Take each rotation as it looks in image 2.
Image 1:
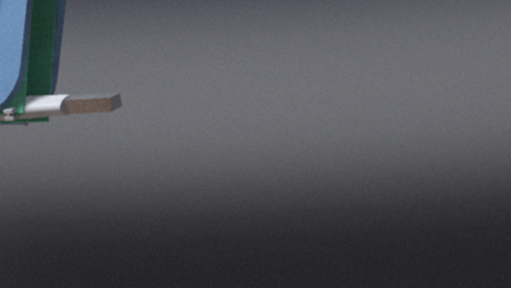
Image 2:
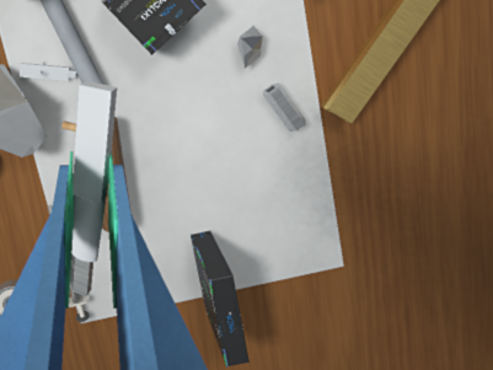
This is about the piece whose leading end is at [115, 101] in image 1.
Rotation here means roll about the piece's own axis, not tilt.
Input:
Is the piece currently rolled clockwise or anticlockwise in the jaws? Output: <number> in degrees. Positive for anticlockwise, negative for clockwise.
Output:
-25

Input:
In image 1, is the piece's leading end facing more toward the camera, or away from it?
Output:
toward

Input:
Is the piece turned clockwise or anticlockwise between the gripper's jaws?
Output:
clockwise
